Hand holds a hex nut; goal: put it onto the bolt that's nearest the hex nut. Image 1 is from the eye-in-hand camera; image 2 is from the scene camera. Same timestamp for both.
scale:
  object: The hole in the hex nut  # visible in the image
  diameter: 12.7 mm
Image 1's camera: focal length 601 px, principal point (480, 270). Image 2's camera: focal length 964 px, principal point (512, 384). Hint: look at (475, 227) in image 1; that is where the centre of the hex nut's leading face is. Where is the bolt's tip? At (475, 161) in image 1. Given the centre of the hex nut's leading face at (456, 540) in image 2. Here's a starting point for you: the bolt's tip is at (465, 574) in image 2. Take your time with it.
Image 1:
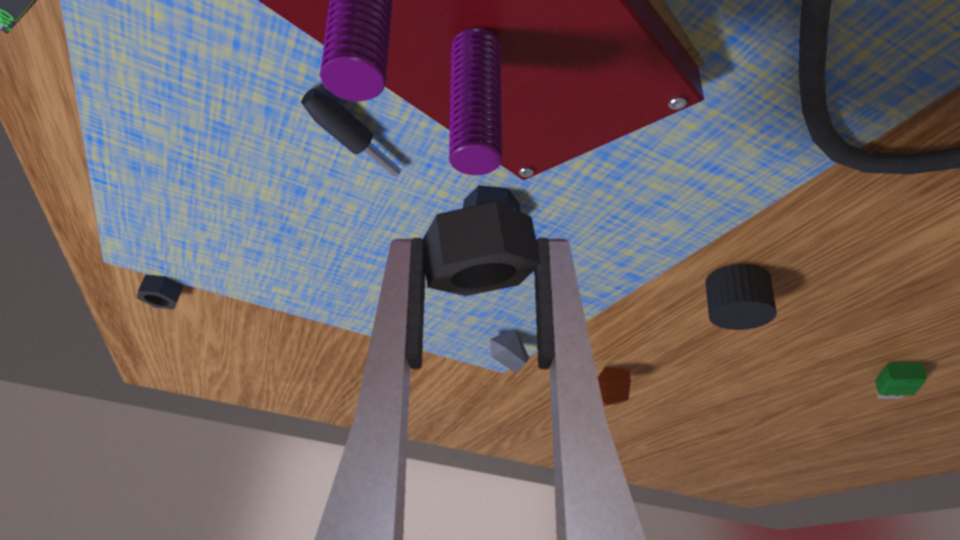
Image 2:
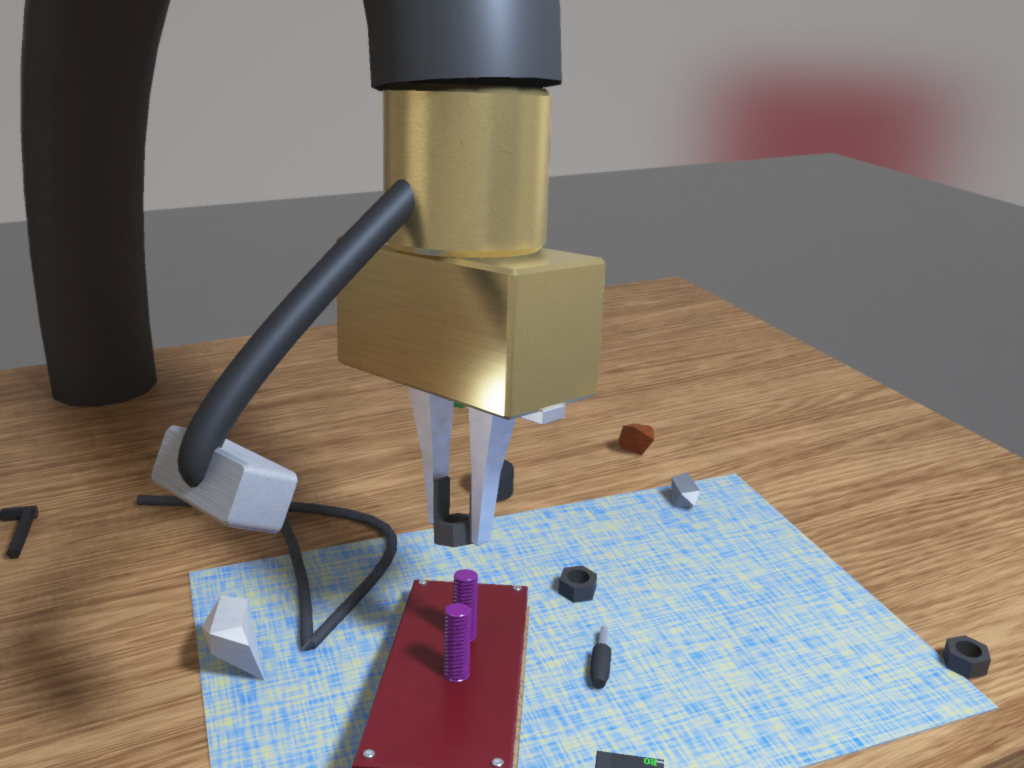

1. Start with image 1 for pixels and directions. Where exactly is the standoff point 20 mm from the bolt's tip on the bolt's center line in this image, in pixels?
(475, 243)
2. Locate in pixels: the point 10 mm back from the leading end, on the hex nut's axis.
(483, 275)
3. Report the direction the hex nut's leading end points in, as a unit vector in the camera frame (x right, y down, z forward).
[-0.15, -0.92, 0.36]
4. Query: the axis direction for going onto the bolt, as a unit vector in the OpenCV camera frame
[0.00, -0.91, 0.41]
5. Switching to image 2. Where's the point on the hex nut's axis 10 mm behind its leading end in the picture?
(455, 519)
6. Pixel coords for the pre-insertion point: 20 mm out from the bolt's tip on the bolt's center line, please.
(466, 536)
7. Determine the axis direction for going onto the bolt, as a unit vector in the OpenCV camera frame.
[-0.03, 0.96, 0.27]
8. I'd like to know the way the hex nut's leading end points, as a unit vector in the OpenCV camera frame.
[0.04, 0.99, 0.14]
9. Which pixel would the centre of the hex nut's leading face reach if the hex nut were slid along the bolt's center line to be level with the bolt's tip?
(455, 578)
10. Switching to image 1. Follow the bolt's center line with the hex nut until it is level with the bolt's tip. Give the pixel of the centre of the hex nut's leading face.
(476, 143)
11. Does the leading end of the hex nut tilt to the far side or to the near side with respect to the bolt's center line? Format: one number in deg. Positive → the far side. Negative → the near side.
-3
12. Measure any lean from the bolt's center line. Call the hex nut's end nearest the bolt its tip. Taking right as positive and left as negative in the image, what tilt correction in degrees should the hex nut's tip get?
9°
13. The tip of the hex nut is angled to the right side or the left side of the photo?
It is angled to the left side.
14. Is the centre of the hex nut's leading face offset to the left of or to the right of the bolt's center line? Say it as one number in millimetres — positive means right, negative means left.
0
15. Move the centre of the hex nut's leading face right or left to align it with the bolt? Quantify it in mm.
0 mm
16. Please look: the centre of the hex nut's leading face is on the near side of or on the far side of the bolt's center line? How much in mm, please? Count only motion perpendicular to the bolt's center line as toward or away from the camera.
7 mm to the near side
